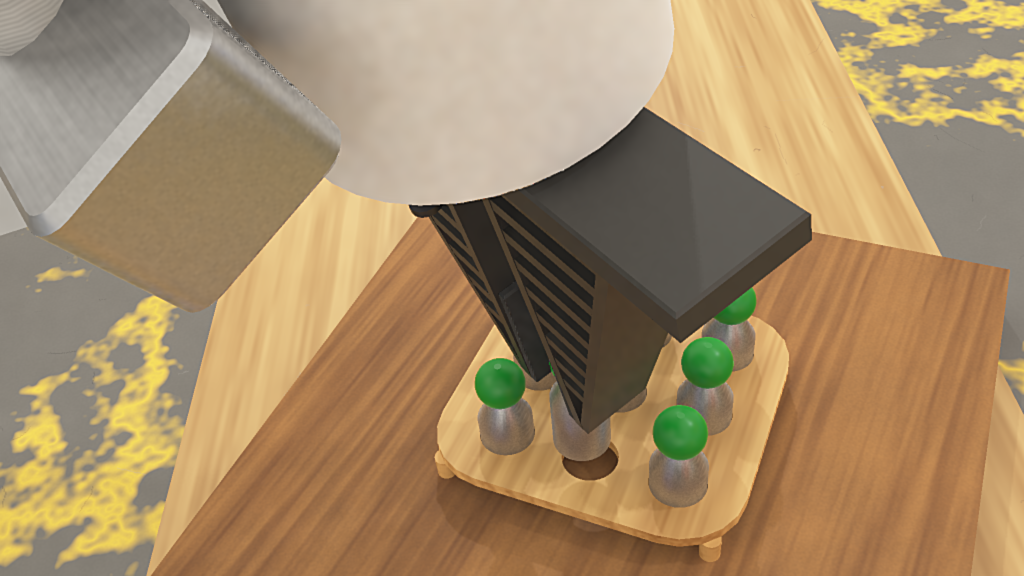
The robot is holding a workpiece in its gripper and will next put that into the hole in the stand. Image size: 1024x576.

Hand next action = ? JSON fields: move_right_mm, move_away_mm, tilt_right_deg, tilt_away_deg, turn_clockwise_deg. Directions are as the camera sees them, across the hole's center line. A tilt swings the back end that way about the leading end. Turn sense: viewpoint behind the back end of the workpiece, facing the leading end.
{"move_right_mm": 1.7, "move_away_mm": 1.1, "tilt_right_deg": 0, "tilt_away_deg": 1, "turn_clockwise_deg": 0}
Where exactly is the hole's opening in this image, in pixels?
(590, 457)
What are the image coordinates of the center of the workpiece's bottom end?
(581, 438)
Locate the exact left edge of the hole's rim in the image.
(561, 458)
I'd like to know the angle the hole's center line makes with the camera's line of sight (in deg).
37 degrees
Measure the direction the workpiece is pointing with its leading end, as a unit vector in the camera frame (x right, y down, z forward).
[0.09, 0.71, 0.70]
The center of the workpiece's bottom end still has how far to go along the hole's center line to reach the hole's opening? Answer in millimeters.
9 mm
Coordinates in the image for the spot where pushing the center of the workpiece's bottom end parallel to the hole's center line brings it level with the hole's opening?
(583, 461)
